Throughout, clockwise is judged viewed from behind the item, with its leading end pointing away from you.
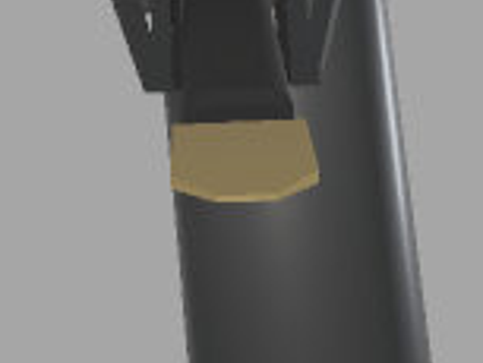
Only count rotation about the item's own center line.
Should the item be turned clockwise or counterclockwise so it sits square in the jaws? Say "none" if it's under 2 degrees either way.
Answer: none
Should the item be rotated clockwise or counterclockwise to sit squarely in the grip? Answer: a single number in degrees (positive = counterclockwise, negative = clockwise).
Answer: 0.0
